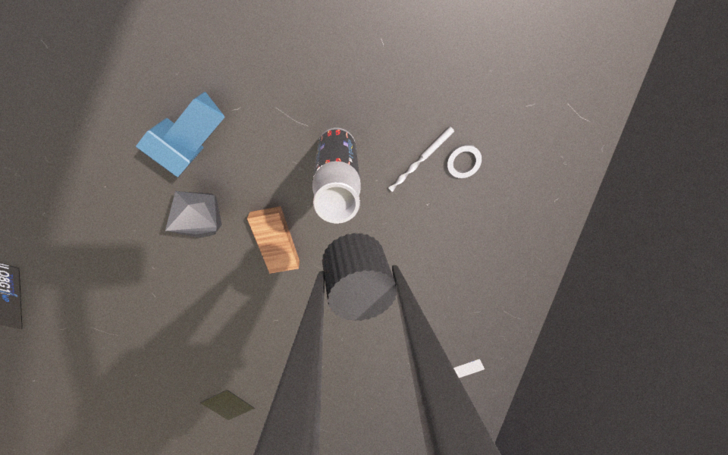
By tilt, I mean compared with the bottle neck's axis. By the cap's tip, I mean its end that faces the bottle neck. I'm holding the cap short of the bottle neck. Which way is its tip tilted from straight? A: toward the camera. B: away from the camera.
A
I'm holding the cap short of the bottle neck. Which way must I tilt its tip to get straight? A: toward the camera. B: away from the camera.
B
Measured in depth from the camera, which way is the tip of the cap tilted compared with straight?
Toward the camera
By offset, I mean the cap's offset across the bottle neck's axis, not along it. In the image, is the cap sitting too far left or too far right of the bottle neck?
Right
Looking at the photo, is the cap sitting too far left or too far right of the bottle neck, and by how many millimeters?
Too far right, 7.6 mm
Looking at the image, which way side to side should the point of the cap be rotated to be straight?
Right
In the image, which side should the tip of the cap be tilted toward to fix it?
Right
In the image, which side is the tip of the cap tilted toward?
Left
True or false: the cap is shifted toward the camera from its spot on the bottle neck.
False
